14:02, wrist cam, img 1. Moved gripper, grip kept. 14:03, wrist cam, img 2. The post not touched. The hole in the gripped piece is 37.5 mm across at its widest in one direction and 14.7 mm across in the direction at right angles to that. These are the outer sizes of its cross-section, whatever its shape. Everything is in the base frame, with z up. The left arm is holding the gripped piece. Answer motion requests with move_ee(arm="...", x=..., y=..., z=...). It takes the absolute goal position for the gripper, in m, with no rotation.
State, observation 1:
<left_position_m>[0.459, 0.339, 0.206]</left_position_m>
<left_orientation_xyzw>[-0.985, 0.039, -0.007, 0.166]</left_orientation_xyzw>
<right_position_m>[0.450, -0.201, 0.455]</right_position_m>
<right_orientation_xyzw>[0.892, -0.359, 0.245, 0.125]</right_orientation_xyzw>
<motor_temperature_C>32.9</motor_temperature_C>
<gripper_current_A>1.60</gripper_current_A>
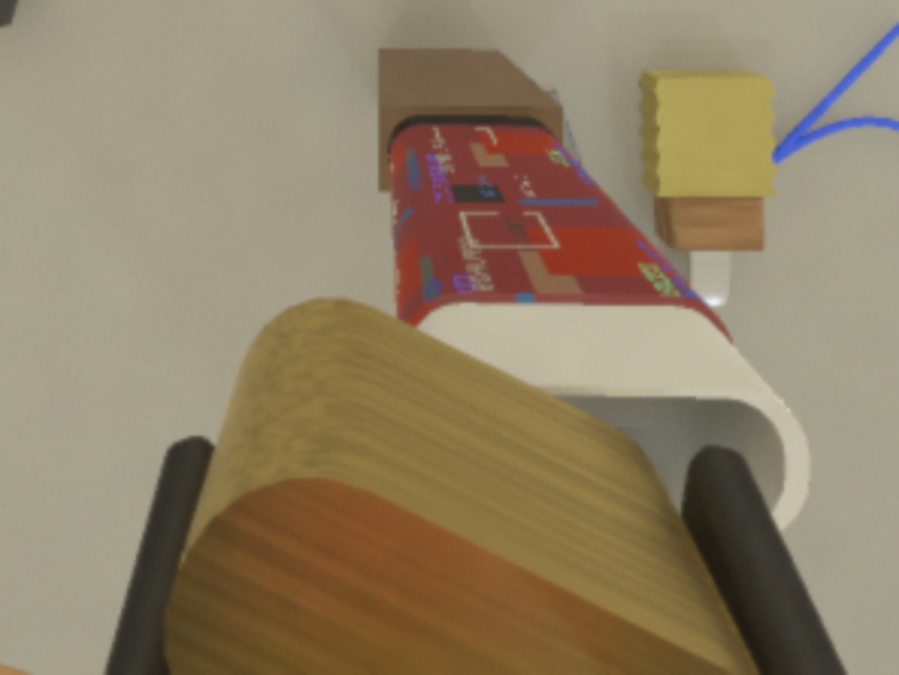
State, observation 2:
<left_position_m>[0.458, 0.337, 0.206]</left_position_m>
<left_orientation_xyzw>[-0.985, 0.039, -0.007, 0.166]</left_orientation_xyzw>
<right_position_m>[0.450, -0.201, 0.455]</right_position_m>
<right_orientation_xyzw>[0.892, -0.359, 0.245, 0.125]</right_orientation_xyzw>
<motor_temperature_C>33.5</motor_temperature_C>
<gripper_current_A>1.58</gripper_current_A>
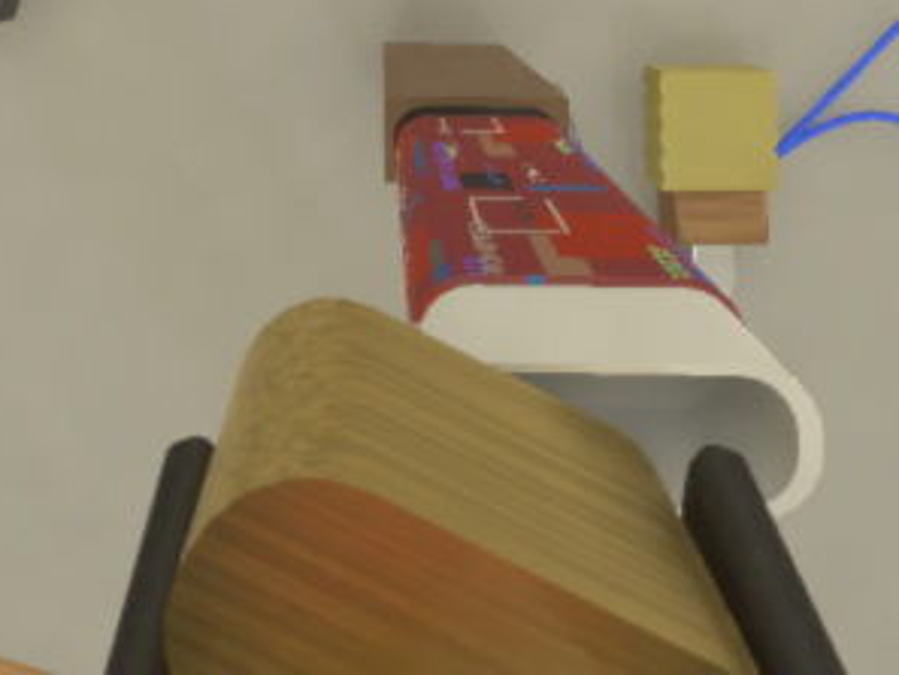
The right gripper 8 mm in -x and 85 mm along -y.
move_ee(arm="right", x=0.442, y=-0.286, z=0.455)

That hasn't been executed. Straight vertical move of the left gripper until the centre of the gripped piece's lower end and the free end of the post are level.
move_ee(arm="left", x=0.458, y=0.337, z=0.205)
